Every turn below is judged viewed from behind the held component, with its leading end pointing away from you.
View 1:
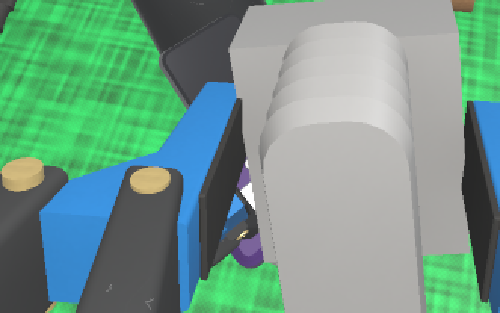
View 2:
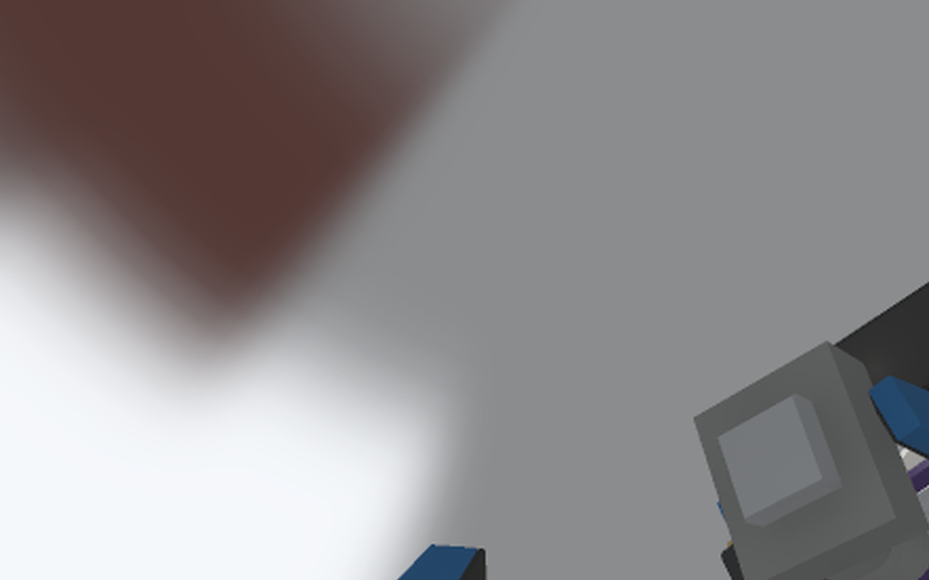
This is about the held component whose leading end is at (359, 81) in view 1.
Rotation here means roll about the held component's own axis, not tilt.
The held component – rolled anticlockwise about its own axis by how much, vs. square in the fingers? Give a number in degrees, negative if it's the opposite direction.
9
